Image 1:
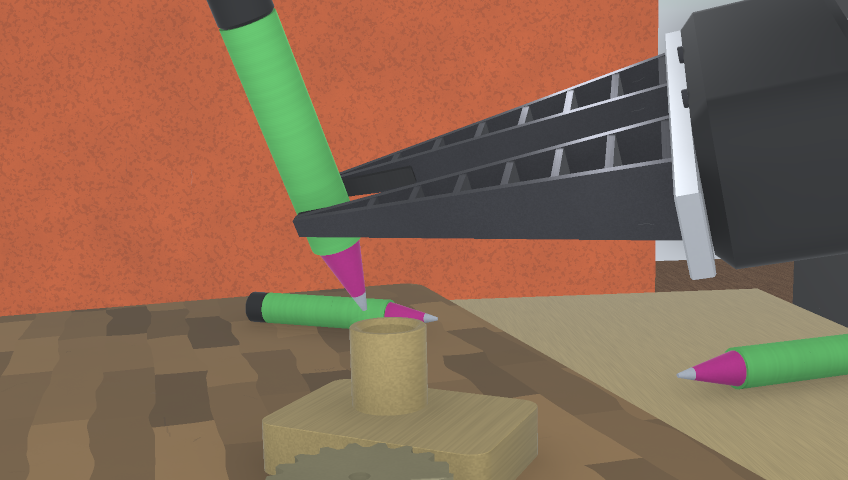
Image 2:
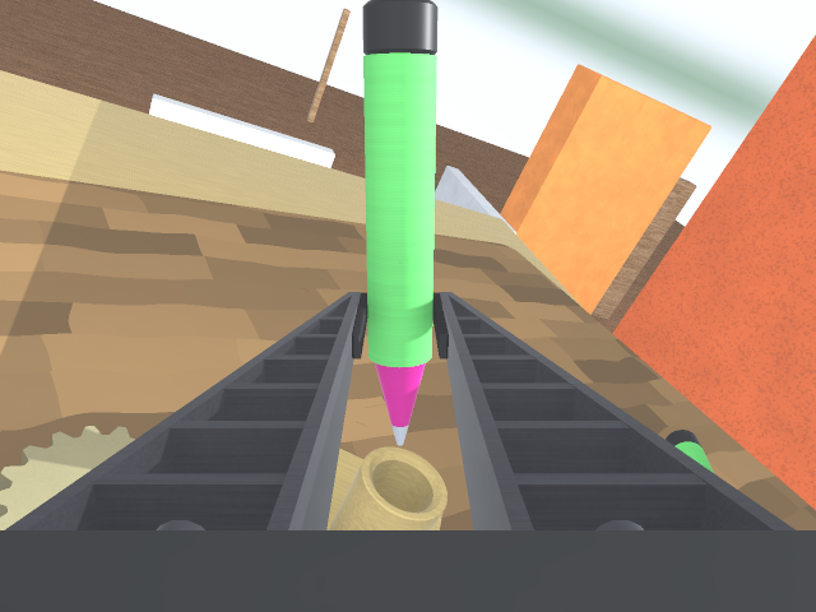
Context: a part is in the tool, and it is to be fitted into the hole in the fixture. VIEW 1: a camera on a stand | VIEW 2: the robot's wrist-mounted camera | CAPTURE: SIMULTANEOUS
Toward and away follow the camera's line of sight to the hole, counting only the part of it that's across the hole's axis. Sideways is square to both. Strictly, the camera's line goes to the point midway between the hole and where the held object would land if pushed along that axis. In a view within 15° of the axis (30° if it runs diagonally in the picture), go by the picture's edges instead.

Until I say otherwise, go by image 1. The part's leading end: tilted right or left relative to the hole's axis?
right
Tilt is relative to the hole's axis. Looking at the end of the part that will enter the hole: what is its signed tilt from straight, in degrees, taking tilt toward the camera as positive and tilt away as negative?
-18°
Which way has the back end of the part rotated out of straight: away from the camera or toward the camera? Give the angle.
Toward the camera, 18°
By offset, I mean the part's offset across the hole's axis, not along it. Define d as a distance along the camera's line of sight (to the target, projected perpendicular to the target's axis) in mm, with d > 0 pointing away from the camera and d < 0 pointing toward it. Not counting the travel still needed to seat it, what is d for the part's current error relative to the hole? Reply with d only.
-2.2
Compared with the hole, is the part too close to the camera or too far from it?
Too close
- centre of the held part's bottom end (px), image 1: (364, 309)
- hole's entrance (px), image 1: (387, 325)
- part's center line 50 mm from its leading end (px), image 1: (314, 184)
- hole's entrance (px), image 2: (405, 480)
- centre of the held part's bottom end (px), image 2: (400, 444)
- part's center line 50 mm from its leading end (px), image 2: (400, 279)
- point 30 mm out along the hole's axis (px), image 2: (448, 404)
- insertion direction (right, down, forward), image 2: [-0.38, 0.81, 0.44]
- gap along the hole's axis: 6.4 mm
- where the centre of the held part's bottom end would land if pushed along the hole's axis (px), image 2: (391, 459)
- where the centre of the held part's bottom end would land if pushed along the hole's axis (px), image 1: (365, 327)
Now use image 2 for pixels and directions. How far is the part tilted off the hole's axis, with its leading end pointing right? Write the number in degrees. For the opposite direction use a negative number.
25
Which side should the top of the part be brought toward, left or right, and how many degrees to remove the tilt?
Right, 25°
